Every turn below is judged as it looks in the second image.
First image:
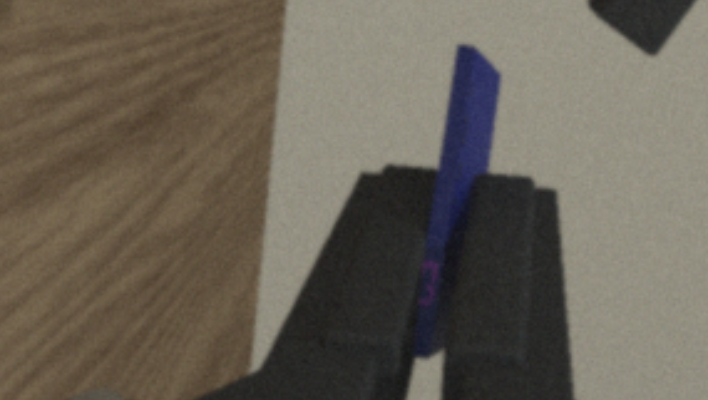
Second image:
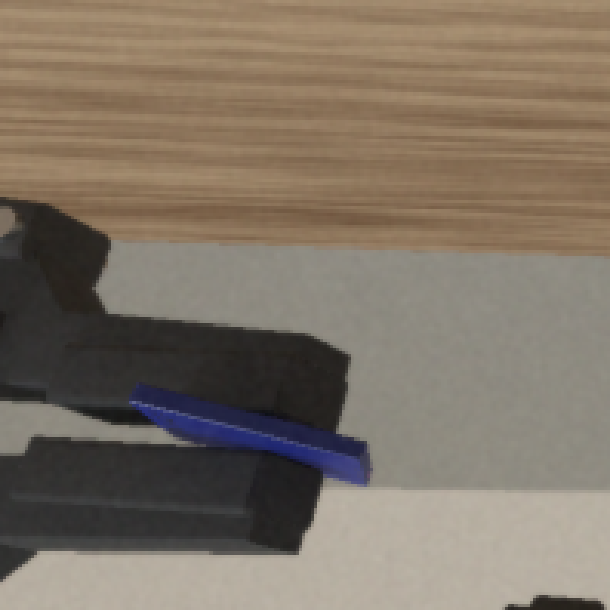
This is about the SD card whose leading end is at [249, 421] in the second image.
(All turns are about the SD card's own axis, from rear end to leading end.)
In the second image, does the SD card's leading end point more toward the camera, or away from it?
Toward

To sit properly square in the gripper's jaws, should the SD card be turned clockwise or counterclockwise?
Counterclockwise

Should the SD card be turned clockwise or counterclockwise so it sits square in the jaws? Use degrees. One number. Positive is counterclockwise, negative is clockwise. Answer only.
6.1
